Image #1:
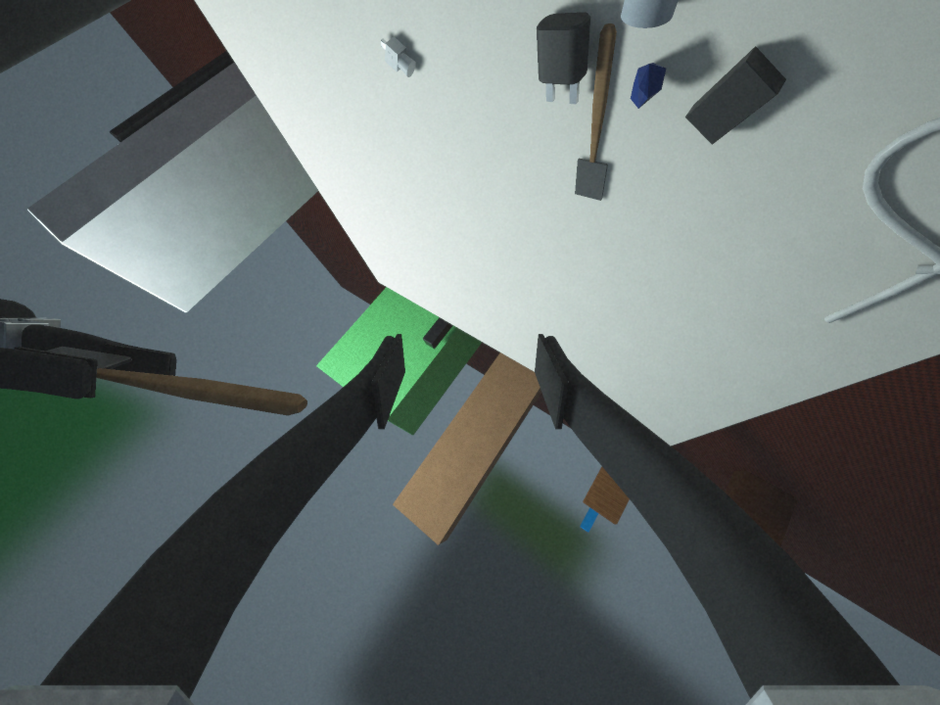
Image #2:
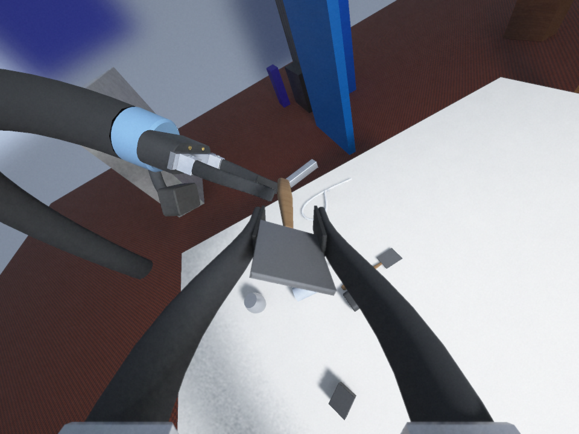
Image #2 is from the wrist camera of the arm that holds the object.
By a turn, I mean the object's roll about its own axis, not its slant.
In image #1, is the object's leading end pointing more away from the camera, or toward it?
Toward
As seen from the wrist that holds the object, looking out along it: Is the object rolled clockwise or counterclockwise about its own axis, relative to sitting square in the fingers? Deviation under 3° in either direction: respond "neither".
Clockwise
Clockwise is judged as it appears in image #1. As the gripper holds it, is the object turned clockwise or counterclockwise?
Counterclockwise
